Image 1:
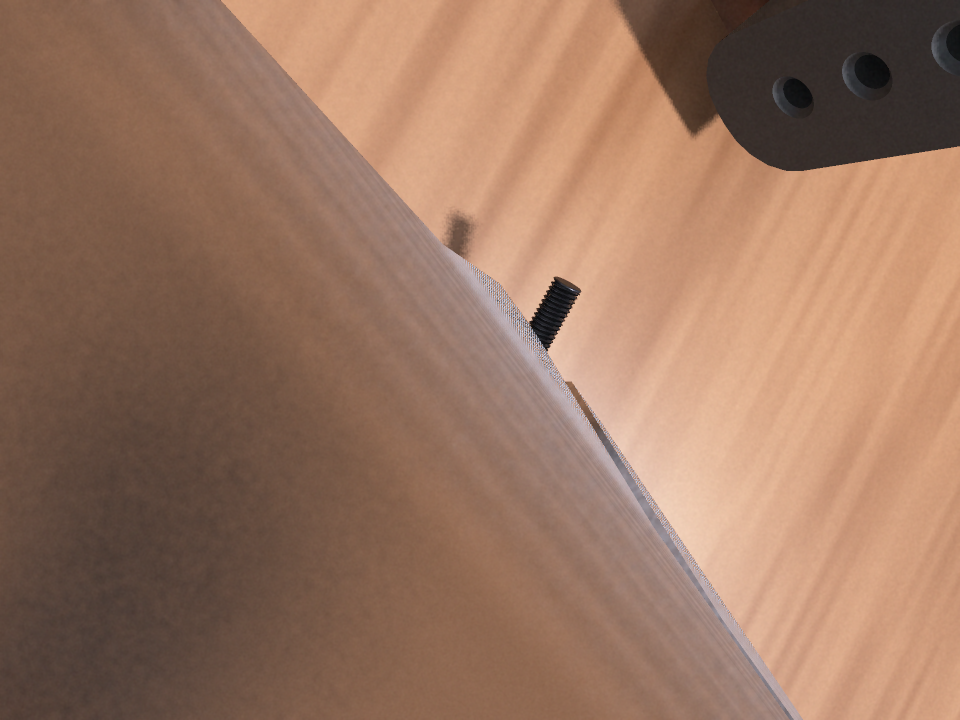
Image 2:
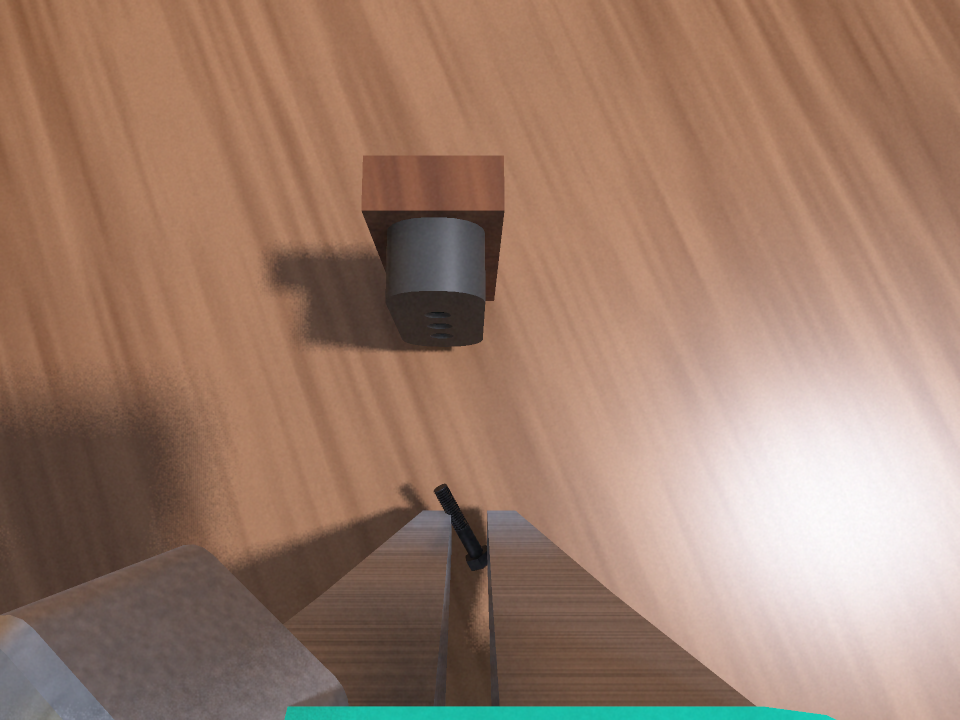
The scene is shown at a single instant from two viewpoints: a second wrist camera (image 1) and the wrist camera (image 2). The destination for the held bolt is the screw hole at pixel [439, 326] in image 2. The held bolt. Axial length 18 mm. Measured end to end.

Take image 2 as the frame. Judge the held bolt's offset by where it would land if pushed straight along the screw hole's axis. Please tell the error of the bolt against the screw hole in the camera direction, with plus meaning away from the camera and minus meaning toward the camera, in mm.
+10 mm

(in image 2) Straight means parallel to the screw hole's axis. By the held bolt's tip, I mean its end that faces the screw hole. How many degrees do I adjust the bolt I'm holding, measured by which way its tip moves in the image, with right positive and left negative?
28.4°

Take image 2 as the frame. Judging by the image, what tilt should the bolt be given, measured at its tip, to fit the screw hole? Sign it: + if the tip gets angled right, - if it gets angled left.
28.4°

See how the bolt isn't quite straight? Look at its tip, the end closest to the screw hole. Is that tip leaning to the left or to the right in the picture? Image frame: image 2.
Left

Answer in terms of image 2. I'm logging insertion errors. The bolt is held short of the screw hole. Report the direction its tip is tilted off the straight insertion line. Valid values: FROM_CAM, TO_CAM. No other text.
TO_CAM

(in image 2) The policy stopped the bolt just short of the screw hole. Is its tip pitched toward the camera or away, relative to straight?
Its tip is pitched toward the camera.

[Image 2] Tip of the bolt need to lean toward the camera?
No
